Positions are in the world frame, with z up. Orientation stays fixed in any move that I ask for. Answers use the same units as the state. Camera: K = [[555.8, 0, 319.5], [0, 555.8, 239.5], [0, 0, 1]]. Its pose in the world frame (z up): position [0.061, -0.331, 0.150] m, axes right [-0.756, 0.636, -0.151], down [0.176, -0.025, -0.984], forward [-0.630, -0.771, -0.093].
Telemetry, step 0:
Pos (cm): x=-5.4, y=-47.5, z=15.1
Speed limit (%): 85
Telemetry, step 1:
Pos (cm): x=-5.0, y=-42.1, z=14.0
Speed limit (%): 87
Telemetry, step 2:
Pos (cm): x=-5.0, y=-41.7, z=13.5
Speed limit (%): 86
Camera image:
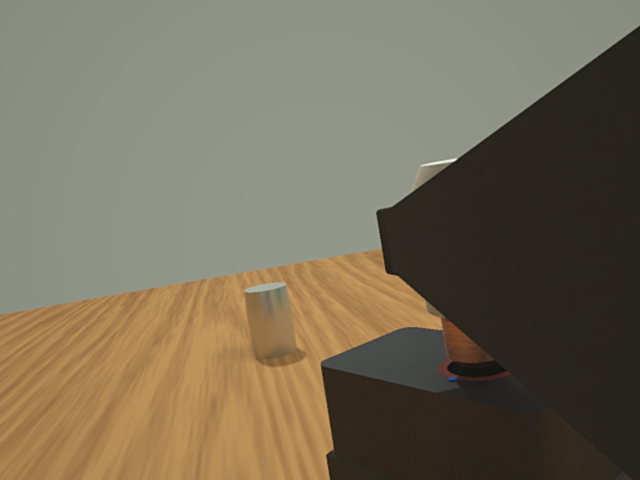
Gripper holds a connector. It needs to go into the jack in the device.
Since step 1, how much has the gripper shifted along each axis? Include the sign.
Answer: x=0.0, y=0.4, z=-0.5
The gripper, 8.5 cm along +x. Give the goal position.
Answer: x=3.5, y=-41.7, z=13.5
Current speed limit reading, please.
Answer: 86%
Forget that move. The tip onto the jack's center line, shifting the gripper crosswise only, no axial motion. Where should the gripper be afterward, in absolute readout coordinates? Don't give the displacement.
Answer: x=-5.0, y=-41.7, z=13.5
